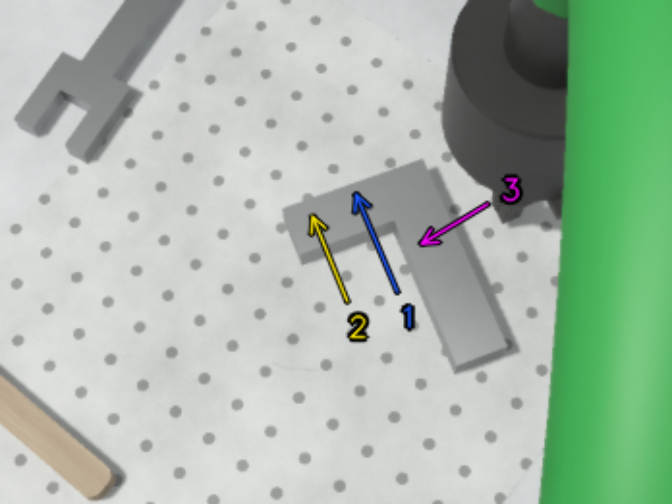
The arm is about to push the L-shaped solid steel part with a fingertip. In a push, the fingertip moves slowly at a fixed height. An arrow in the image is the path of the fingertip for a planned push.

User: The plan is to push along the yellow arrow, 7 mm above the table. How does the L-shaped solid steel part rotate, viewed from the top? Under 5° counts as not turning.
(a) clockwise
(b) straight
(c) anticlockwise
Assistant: a
